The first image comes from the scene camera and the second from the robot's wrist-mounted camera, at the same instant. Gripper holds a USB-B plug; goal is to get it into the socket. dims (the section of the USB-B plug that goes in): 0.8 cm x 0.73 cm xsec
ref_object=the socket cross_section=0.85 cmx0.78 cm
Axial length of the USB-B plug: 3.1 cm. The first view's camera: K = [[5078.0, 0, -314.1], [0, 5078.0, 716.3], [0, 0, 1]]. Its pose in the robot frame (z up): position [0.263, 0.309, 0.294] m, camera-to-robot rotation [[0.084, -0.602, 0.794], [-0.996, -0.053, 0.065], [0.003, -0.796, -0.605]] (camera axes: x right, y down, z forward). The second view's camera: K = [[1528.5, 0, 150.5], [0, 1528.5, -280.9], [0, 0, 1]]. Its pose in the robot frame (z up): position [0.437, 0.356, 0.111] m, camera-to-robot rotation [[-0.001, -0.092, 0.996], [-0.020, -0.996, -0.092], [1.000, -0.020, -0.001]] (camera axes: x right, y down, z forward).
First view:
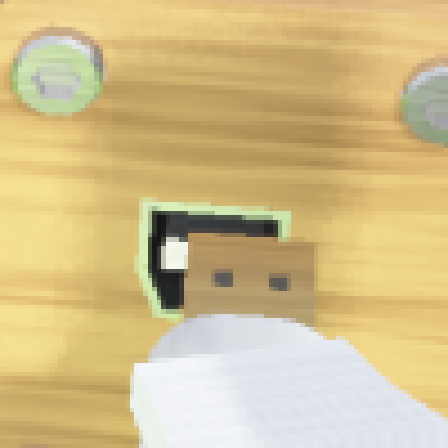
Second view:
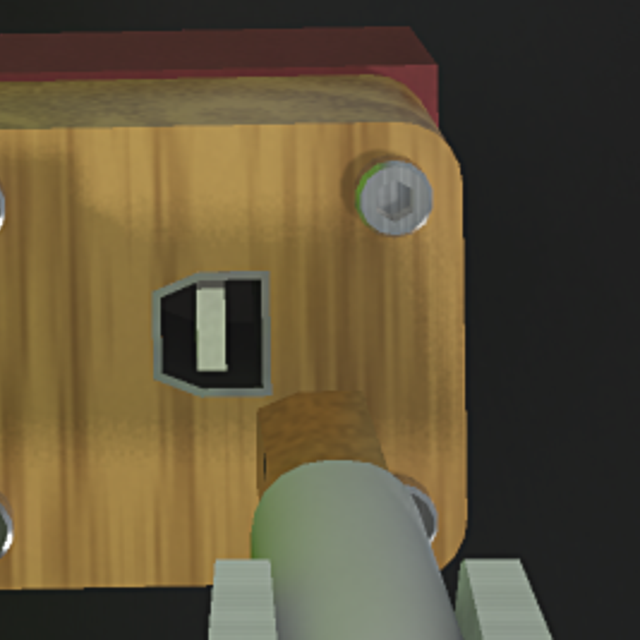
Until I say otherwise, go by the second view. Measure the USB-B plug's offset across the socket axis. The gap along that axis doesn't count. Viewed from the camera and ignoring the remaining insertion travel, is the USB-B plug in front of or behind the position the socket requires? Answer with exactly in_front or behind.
behind
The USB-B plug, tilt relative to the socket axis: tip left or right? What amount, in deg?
left, 1.3°
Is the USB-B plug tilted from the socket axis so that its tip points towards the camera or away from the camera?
towards
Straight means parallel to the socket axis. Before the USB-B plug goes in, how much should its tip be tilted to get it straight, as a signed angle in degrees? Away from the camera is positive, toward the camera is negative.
+2.3°
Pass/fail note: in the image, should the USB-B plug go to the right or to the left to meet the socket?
To the left
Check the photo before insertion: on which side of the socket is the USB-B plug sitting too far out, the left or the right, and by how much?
The right, 5.8 mm
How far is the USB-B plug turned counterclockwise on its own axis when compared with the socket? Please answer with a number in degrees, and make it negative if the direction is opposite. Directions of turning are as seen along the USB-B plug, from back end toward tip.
-1.1
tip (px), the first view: [247, 284]
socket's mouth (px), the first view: [211, 264]
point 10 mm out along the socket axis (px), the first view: [201, 345]
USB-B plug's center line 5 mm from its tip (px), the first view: [246, 325]
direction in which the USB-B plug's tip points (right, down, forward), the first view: [0.11, -0.58, 0.81]
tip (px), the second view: [308, 445]
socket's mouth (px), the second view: [211, 334]
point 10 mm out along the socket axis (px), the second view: [217, 395]
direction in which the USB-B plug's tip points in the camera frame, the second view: [-0.03, -0.07, 1.00]
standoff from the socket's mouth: 12.1 mm
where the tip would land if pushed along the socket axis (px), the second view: [292, 366]
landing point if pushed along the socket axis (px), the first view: [258, 186]
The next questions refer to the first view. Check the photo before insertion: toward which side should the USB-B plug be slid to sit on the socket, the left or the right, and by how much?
The left, 2.5 mm
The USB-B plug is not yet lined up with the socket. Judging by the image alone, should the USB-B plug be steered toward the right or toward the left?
Toward the left
